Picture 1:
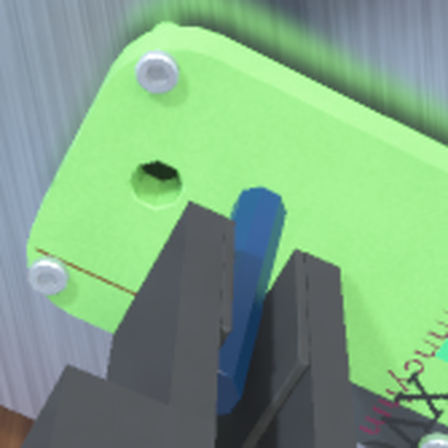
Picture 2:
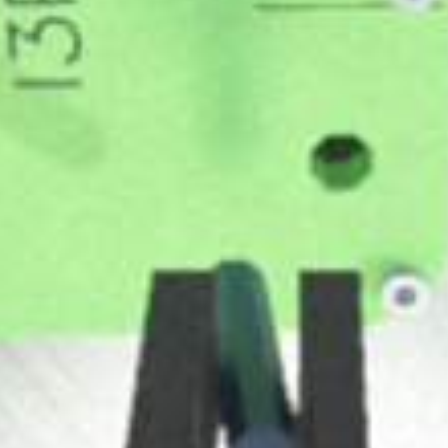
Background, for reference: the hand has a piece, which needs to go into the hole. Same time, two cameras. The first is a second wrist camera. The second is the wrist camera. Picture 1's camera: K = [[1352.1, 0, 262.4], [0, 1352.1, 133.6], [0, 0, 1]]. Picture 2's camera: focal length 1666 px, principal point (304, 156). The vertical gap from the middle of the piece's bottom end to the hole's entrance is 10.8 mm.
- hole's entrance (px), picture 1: (156, 185)
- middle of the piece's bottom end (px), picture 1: (260, 208)
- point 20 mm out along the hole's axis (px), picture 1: (136, 261)
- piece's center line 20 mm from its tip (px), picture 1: (235, 295)
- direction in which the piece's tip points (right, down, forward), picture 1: [0.15, -0.49, 0.86]
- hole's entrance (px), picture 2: (340, 161)
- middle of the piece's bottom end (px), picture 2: (234, 285)
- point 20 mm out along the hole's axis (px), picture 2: (352, 239)
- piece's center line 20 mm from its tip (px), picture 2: (248, 367)
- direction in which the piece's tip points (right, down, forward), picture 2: [-0.11, -0.34, 0.93]
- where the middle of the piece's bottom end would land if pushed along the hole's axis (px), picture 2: (234, 242)
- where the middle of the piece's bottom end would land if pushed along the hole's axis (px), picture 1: (265, 169)
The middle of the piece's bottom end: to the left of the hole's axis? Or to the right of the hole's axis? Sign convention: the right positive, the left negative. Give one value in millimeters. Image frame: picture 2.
-13.2
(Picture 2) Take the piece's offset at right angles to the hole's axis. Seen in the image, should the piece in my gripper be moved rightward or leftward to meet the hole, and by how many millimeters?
Rightward, 13.2 mm
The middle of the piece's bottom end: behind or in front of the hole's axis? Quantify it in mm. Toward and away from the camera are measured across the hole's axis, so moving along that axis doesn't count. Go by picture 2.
9.3 mm behind
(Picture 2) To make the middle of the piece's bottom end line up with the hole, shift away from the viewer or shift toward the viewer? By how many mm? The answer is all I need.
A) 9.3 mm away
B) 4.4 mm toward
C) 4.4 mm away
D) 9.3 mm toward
D
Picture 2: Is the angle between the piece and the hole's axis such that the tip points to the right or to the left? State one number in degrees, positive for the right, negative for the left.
-4
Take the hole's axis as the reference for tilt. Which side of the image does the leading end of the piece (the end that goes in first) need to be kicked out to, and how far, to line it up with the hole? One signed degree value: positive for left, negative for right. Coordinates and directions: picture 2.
-4°
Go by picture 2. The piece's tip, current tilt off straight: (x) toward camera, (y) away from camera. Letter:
y
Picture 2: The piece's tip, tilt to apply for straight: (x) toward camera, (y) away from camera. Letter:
x
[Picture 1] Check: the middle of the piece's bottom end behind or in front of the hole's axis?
in front
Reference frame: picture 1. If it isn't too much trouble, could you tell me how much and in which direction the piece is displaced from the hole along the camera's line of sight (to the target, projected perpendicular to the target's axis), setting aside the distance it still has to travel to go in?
6.1 mm toward the camera
